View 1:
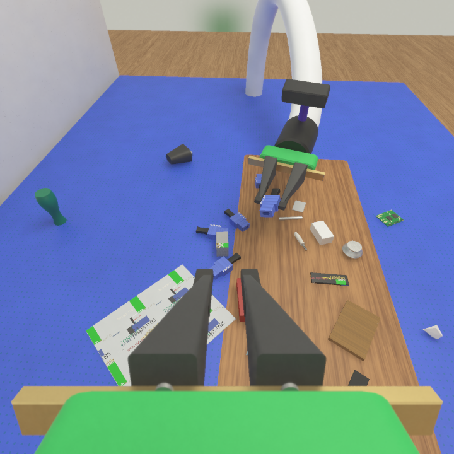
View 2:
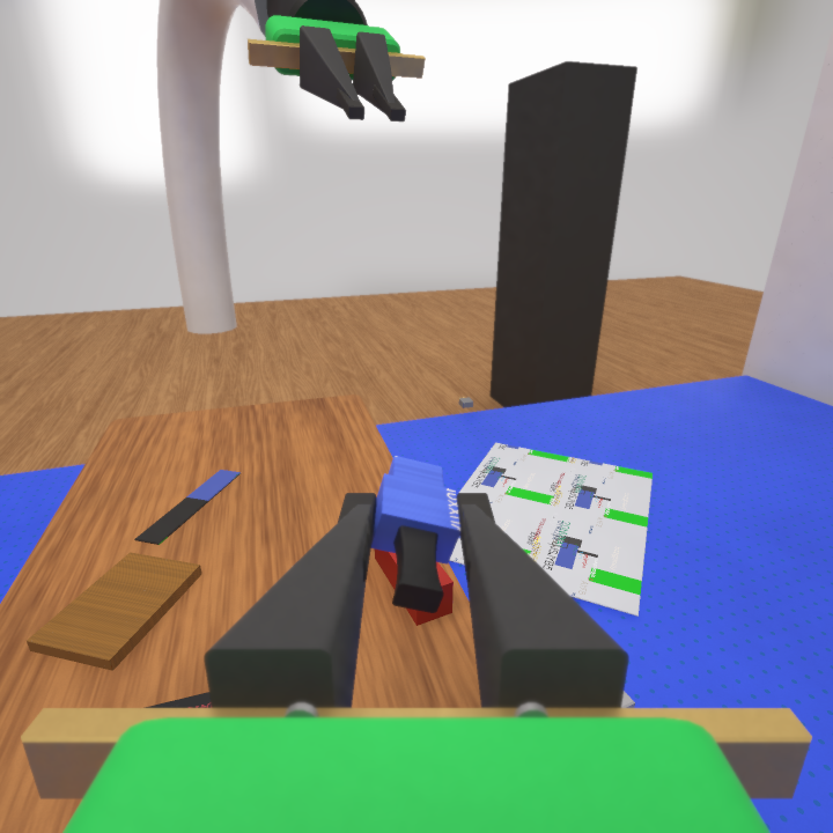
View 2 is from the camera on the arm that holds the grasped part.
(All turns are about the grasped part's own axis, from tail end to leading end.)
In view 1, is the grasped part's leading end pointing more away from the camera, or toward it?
Toward

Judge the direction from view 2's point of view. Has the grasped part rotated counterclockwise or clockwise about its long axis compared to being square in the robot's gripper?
Clockwise

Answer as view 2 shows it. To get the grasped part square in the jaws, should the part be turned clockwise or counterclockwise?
Counterclockwise

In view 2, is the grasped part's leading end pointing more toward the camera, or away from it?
Away
